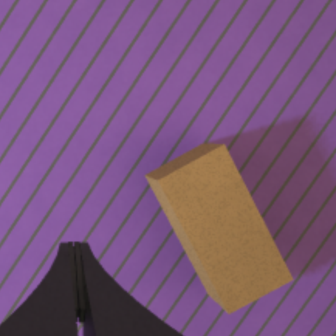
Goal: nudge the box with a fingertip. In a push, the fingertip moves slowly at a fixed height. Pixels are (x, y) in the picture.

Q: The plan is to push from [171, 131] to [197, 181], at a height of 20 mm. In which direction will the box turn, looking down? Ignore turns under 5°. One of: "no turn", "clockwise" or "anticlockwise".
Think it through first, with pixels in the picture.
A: In the picture, it goes mostly down.
The center of mass is at [215, 225]. Projected to the push's height, it's at [221, 228].
The push's line passes through the center of mass.
Pushing down, through the center of mass, slides it with almost no turn.
Answer: no turn
